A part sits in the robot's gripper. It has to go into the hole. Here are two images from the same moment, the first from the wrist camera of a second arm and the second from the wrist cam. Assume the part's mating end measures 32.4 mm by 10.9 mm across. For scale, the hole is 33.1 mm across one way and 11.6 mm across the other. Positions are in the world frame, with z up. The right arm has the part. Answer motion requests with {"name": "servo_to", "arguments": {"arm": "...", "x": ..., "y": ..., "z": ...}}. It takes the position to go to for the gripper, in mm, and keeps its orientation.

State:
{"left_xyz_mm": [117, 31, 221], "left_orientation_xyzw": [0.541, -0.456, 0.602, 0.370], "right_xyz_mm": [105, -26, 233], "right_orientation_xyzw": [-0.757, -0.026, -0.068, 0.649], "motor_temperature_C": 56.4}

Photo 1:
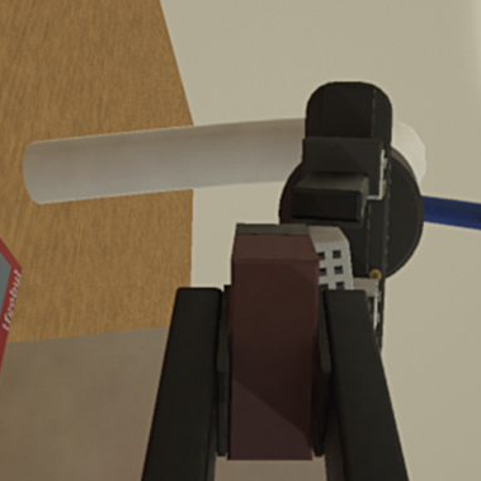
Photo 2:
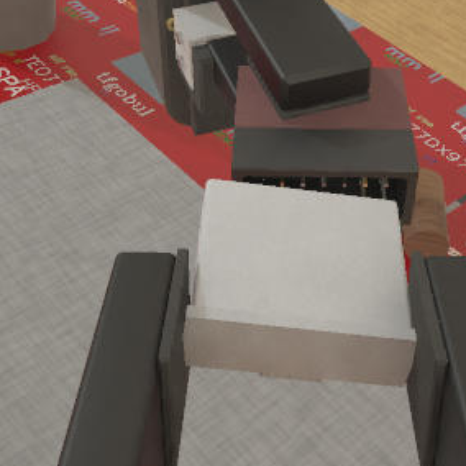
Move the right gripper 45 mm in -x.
{"name": "servo_to", "arguments": {"arm": "right", "x": 60, "y": -26, "z": 233}}
